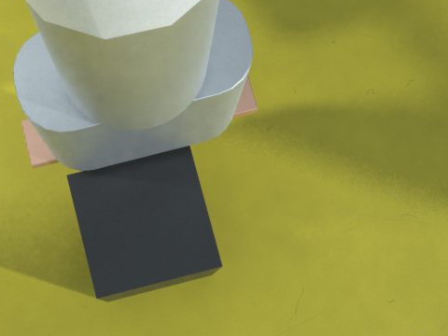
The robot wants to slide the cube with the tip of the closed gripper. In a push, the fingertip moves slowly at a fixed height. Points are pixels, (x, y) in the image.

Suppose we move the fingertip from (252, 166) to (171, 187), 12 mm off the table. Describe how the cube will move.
It slides, and turns counterclockwise by about 20° (seen from above).
